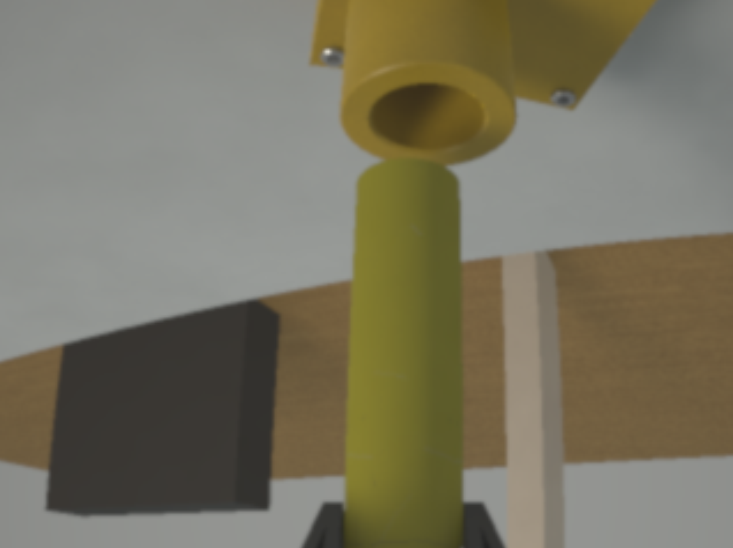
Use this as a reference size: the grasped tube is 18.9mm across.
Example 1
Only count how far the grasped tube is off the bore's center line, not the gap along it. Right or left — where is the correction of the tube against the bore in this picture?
Right
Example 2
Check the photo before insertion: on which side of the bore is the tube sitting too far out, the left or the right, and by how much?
The left, 3.6 mm
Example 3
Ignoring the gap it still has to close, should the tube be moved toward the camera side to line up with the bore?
Yes
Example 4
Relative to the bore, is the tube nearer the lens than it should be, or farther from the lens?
Farther
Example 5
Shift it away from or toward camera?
Toward
